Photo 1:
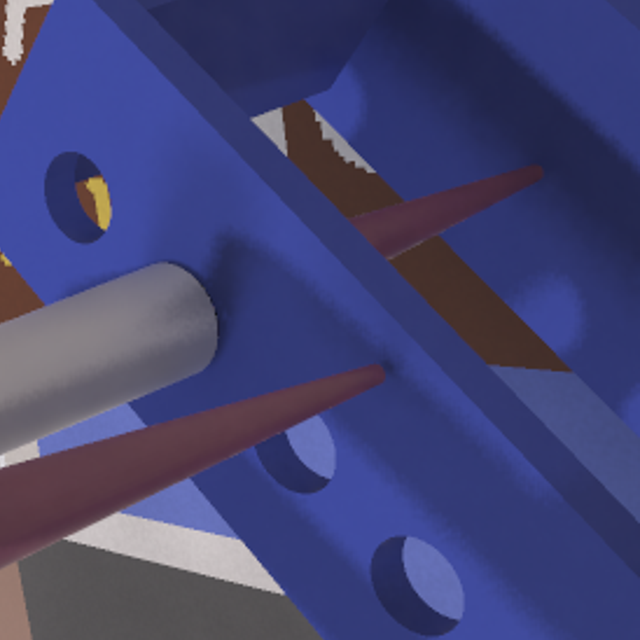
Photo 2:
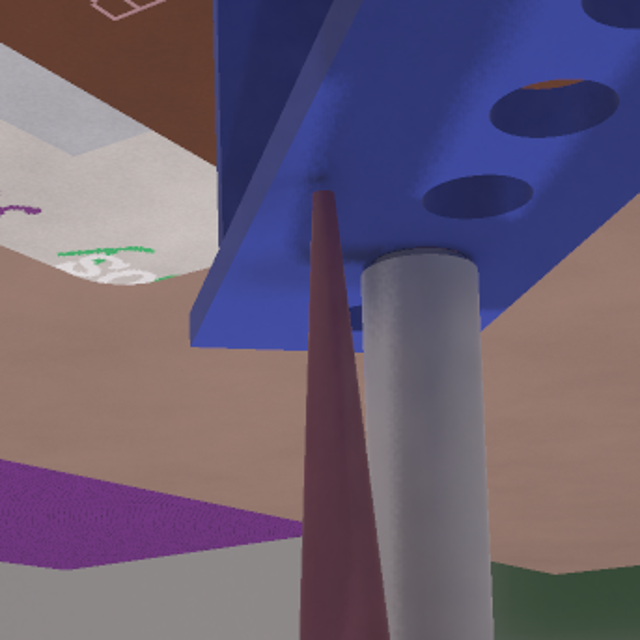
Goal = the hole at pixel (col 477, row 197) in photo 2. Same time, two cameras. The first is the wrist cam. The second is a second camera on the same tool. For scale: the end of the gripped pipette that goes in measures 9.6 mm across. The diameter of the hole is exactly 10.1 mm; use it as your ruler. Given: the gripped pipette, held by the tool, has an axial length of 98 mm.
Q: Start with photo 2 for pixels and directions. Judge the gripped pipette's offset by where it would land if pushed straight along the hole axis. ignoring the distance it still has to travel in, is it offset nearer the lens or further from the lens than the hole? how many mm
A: nearer the lens, 7 mm

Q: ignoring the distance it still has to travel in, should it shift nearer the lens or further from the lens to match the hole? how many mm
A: further from the lens, 7 mm

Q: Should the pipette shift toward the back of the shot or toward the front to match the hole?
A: Toward the back

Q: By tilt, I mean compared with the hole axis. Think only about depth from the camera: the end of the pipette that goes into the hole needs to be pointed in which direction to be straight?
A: Away from the camera

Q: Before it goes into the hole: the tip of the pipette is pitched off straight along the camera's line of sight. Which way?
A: Toward the lens

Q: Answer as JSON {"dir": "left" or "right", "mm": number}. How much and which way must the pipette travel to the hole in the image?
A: {"dir": "right", "mm": 14}

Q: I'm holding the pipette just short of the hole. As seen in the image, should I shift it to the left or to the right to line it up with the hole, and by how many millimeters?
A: To the right, 14 mm
